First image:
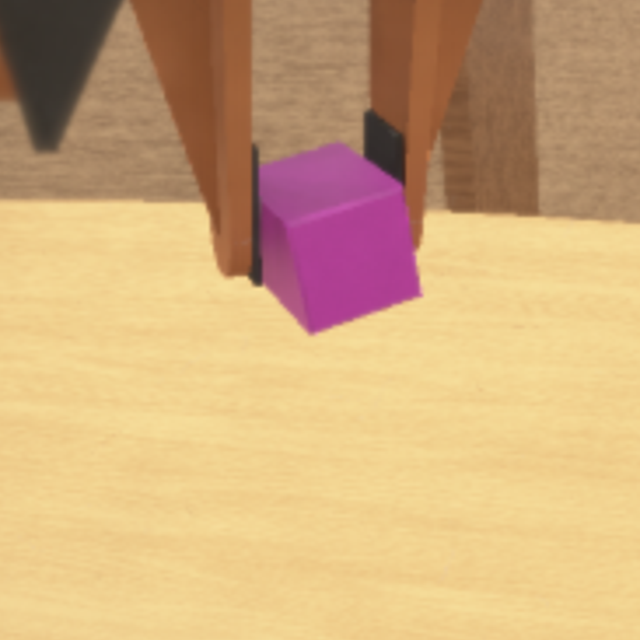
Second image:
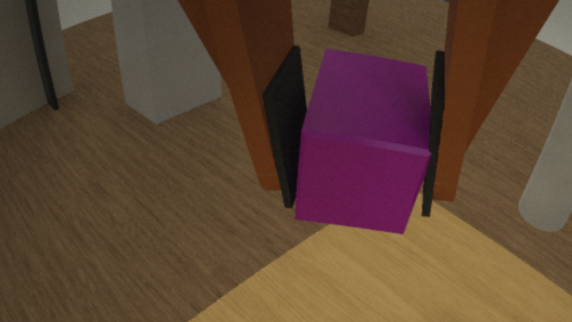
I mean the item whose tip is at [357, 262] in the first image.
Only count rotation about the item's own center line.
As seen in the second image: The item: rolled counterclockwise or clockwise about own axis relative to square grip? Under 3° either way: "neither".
clockwise
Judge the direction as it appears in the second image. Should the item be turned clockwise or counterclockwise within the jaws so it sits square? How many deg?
counterclockwise, 11°
